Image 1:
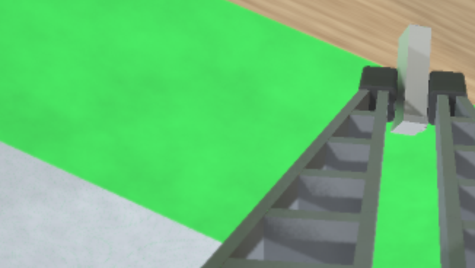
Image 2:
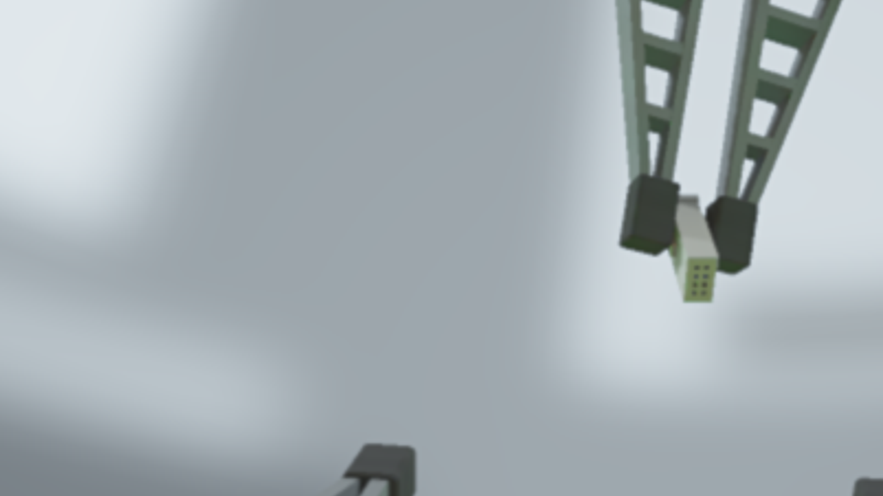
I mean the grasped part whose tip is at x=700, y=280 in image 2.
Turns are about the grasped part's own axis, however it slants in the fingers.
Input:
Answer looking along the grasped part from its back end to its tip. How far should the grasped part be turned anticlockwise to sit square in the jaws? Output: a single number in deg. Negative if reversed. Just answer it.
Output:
+14.9
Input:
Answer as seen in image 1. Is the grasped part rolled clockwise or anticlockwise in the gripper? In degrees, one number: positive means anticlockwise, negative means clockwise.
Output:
-14.9
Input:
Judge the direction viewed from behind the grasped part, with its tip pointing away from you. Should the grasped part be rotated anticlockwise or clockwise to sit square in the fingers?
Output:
Anticlockwise
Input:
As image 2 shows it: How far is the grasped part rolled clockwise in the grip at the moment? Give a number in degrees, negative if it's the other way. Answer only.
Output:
-14.9
